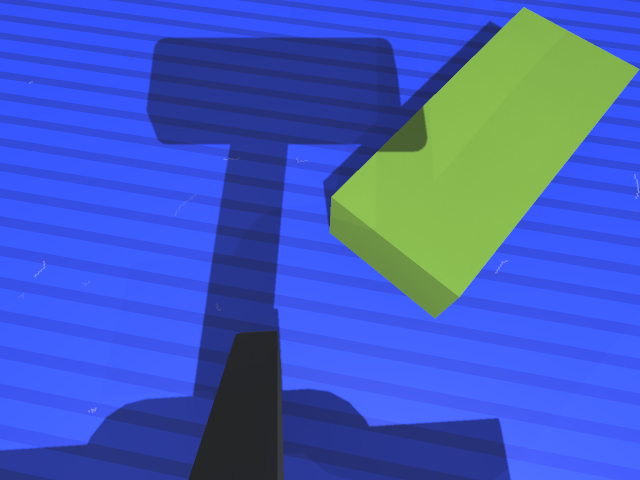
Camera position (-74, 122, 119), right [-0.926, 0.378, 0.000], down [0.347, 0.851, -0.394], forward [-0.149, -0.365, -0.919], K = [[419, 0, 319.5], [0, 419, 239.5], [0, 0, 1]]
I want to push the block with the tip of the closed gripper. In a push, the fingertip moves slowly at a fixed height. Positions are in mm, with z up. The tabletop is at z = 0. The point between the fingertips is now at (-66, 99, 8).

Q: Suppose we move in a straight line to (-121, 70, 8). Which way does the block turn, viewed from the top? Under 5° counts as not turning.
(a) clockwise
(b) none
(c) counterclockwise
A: a

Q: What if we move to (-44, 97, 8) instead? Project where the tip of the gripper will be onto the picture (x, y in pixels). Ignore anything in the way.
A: (174, 371)

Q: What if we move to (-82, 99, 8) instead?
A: (316, 319)
